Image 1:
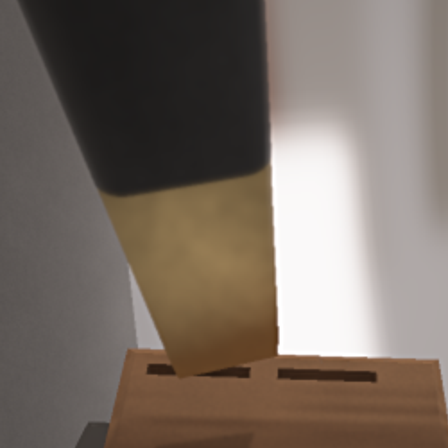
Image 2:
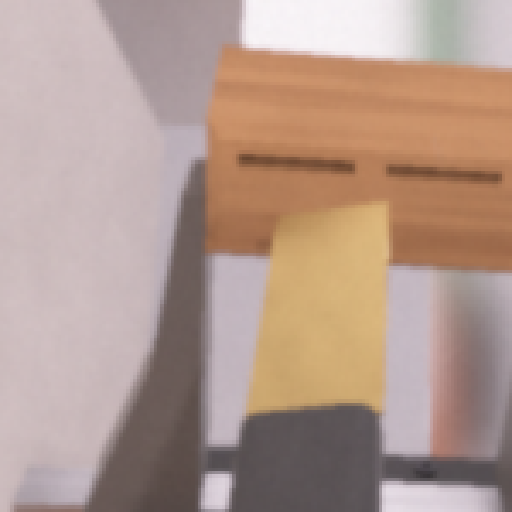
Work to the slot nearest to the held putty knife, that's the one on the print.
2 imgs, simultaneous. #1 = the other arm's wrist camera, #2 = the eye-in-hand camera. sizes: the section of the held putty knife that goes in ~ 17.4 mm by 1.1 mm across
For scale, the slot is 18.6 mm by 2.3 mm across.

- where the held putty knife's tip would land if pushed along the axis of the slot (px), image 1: (231, 388)
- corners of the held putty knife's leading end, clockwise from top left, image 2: (279, 215), (387, 201), (387, 204), (280, 218)
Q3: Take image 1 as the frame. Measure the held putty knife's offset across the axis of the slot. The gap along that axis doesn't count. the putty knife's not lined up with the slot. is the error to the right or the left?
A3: to the right
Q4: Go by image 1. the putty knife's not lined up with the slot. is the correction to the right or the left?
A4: to the left
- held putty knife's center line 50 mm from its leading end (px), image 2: (310, 445)
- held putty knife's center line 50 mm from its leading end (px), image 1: (179, 138)
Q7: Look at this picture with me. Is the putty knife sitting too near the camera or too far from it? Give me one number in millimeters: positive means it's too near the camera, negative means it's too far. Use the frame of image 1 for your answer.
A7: +4.5 mm
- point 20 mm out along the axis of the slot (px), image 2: (292, 227)
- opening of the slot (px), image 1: (198, 370)
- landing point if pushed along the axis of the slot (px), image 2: (333, 185)
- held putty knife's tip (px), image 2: (333, 210)
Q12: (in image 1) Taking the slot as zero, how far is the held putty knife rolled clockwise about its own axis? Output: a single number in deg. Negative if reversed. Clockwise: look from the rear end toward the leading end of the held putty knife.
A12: -15
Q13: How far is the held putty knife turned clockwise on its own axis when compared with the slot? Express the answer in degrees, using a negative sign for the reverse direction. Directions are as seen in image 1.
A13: -15
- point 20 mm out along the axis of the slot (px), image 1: (188, 306)
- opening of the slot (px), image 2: (296, 164)
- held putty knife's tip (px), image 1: (229, 365)
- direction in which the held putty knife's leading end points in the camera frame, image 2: [0.02, -0.65, 0.76]
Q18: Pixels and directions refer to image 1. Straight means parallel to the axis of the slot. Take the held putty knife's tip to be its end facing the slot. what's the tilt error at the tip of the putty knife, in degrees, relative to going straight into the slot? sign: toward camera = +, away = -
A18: -4°
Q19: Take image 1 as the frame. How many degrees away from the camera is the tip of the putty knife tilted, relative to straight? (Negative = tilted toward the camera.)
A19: 4°
